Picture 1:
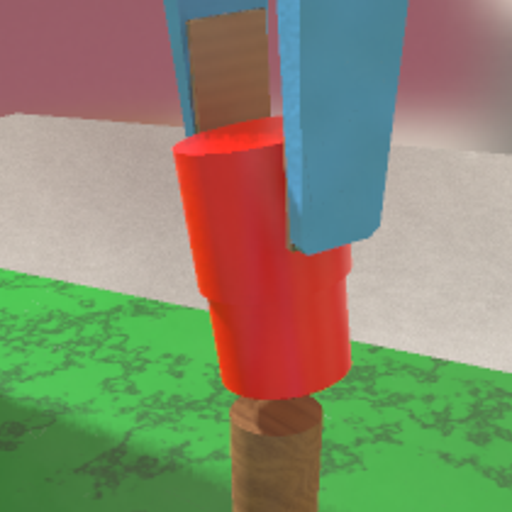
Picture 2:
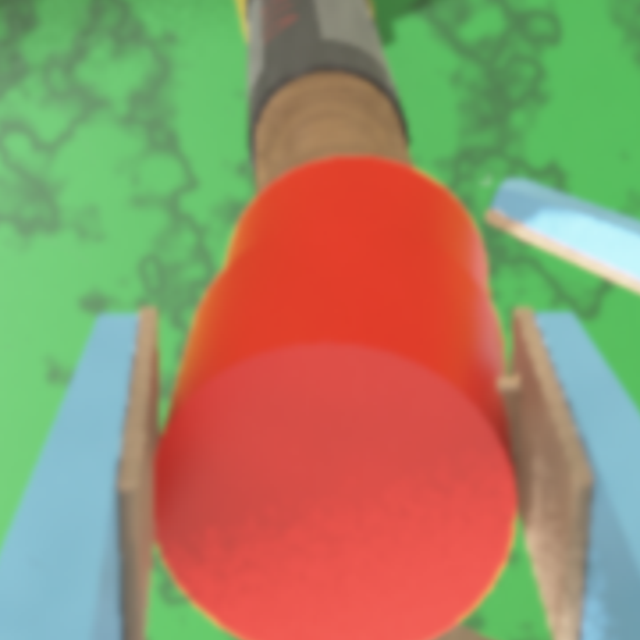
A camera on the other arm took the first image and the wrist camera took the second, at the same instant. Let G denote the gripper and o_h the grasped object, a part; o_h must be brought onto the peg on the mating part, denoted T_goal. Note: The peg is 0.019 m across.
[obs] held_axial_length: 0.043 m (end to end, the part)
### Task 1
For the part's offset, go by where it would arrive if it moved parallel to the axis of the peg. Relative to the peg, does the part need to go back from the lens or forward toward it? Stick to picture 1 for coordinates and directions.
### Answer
Forward toward the lens, 1.0 mm.
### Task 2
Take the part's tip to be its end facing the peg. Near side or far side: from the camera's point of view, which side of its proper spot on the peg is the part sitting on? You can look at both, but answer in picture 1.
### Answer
Far side
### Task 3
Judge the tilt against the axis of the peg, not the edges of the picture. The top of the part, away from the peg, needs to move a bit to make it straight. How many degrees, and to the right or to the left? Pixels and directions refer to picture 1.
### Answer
8° to the right
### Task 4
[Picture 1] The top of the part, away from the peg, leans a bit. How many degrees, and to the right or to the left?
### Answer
8° to the left
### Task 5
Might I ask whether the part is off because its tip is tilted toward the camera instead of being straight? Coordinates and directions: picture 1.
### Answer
Yes
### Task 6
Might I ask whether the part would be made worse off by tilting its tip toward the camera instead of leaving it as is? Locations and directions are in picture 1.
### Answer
Yes
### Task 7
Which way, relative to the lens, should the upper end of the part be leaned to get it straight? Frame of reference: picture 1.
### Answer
Toward the lens
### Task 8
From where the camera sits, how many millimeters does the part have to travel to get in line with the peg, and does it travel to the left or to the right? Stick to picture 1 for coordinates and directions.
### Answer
1.8 mm, to the left
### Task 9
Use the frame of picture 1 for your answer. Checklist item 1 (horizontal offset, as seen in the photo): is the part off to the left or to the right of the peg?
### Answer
Right
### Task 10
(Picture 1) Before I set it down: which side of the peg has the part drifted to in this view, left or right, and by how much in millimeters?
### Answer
Right, 1.8 millimeters
